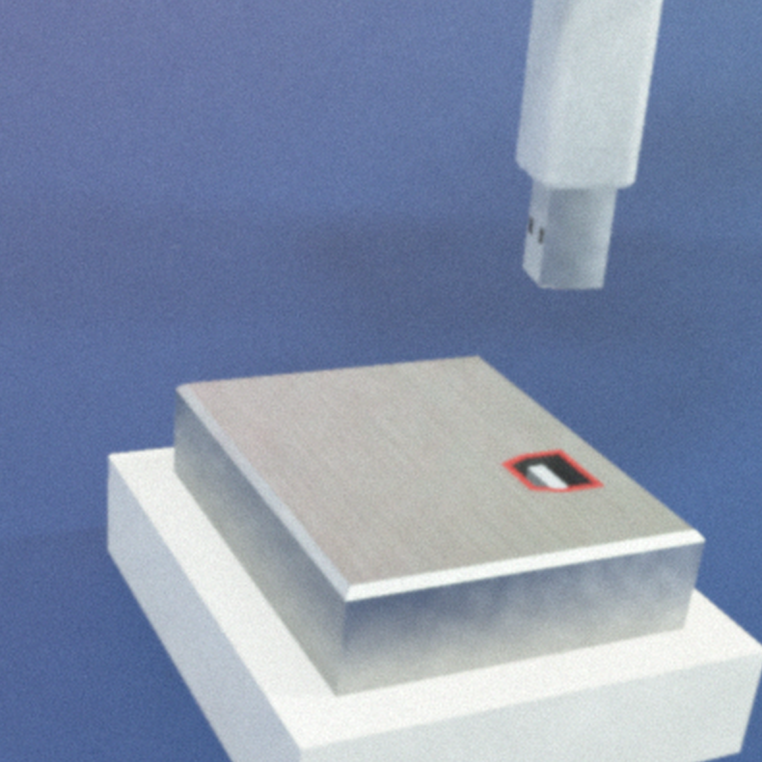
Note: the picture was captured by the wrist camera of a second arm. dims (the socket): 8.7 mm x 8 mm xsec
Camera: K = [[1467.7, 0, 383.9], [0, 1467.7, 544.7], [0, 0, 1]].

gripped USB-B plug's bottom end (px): x=560, y=277
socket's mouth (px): x=549, y=472
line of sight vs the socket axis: 64.3°
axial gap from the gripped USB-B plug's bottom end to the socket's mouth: 25.8 mm
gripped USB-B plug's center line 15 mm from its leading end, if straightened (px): x=580, y=148
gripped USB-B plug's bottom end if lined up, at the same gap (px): x=582, y=275
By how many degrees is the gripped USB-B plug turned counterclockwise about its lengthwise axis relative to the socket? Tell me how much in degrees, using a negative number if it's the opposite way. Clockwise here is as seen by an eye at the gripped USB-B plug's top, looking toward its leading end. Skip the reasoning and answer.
-11.3
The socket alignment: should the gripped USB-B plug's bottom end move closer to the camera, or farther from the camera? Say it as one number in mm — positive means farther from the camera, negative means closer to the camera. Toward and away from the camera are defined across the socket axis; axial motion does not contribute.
1.9
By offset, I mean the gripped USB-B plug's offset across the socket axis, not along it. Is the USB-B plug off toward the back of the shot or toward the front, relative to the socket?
Toward the front
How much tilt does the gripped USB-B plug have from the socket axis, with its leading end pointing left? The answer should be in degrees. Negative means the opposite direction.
-1.5
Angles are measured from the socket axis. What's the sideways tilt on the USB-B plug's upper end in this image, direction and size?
Left, 1.5°
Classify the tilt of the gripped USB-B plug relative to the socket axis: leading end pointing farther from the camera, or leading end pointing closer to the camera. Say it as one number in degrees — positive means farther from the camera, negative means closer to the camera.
1.4
